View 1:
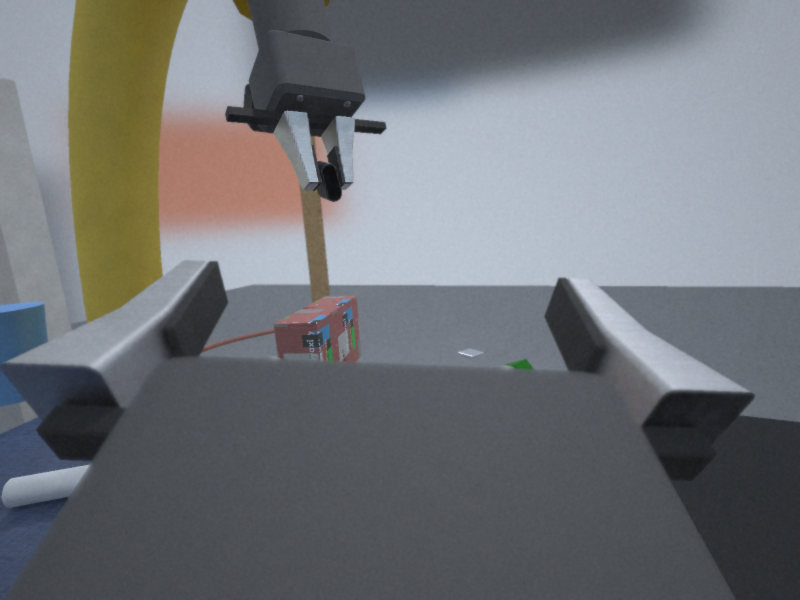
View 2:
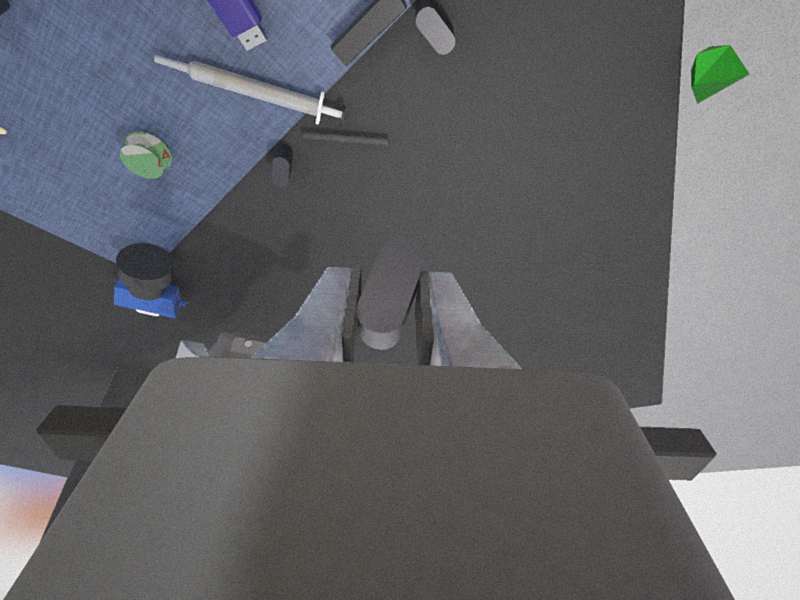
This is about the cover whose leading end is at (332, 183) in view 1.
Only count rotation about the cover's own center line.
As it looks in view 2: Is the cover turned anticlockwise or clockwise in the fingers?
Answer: Clockwise

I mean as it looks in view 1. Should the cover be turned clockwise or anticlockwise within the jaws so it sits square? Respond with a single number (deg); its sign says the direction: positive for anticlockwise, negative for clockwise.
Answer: -17

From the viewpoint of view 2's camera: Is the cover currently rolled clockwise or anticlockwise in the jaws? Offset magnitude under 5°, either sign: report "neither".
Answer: Clockwise

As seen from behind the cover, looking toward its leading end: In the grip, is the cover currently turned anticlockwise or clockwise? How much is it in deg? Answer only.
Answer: 17° clockwise
